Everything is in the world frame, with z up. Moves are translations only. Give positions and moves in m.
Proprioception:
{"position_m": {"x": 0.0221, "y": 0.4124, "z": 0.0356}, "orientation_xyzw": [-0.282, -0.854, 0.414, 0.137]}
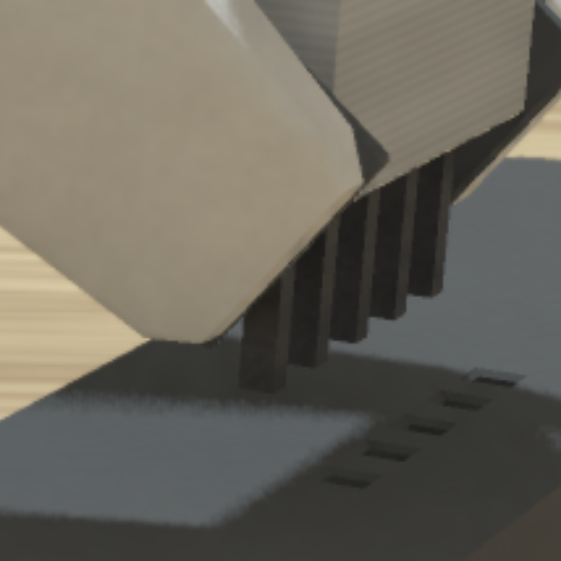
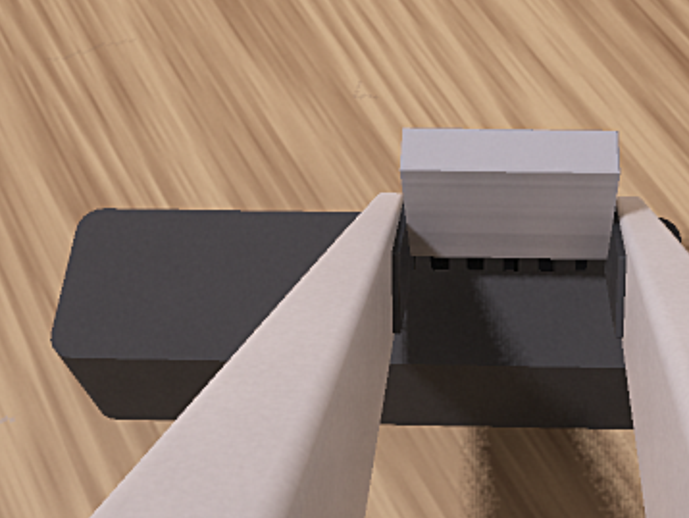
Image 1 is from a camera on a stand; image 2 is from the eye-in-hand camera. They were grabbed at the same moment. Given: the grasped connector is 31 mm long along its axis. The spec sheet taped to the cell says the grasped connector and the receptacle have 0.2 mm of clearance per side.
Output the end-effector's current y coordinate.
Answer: 0.4124
